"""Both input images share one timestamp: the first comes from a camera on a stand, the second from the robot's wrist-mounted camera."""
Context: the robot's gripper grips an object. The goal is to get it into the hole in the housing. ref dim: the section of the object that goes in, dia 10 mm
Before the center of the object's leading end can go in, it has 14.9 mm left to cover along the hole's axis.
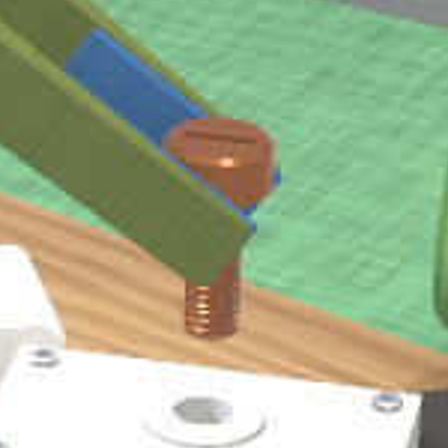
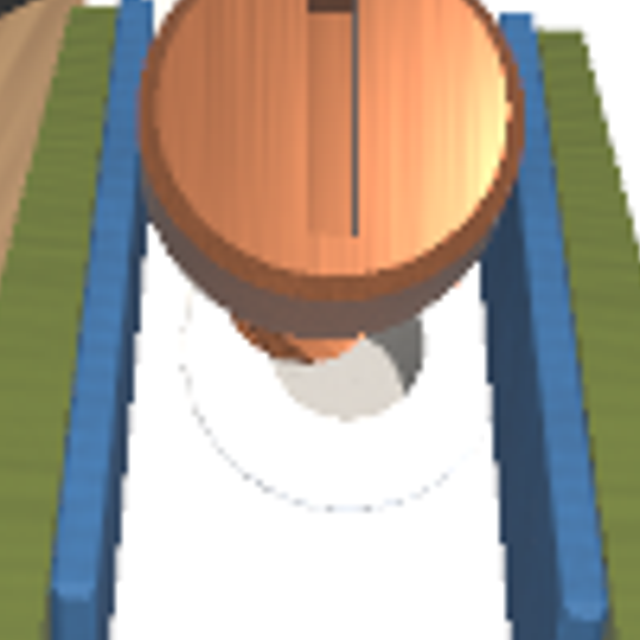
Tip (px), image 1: [210, 328]
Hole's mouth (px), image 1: [203, 410]
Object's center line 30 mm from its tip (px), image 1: [217, 175]
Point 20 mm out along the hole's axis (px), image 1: [207, 311]
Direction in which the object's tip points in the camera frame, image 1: [0.00, 0.88, 0.48]
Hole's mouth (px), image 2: [346, 342]
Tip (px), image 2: [302, 289]
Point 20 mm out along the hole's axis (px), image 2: [365, 271]
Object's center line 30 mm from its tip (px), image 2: [325, 149]
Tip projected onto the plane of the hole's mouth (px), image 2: [294, 341]
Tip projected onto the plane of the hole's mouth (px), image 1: [207, 401]
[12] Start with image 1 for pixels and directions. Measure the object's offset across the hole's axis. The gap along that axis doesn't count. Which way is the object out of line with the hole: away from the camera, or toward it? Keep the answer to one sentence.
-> It is out of line away from the camera.
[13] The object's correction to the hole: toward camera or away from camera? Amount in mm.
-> Toward camera, 4 mm.
